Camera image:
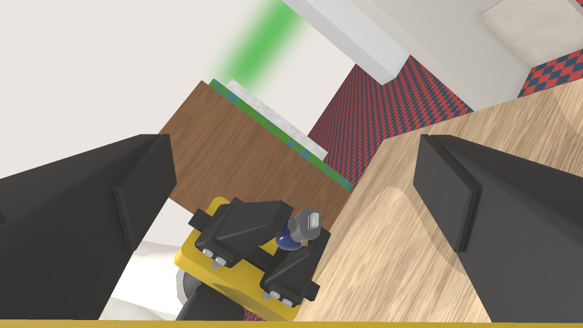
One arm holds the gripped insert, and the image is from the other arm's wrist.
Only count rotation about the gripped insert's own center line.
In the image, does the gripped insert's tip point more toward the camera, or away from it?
toward

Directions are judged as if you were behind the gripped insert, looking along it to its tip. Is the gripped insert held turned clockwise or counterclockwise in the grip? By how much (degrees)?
23° clockwise

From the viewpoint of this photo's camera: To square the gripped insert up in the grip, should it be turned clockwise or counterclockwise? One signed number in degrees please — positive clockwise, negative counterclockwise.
23

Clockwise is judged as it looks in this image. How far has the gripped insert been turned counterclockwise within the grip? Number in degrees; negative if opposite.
23

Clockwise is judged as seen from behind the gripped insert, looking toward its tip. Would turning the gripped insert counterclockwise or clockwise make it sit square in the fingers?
counterclockwise
